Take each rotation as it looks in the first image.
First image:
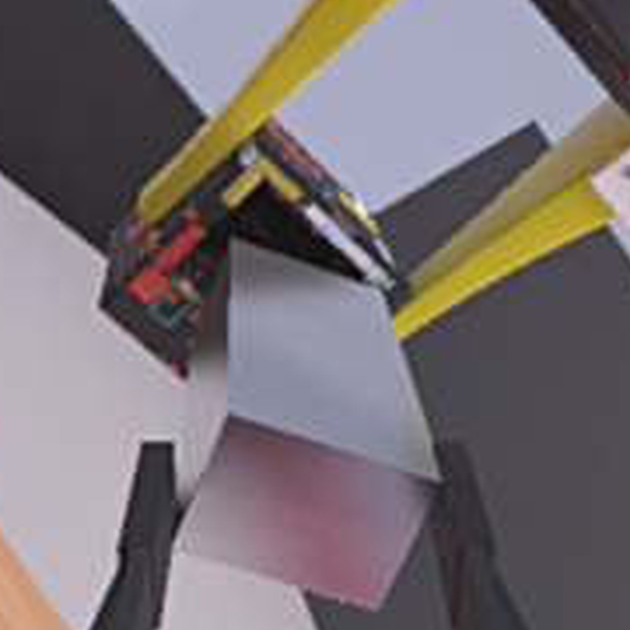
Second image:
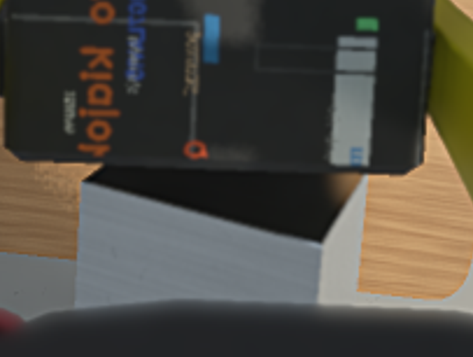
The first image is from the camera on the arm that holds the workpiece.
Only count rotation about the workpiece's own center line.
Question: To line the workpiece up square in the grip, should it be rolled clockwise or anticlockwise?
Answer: Anticlockwise
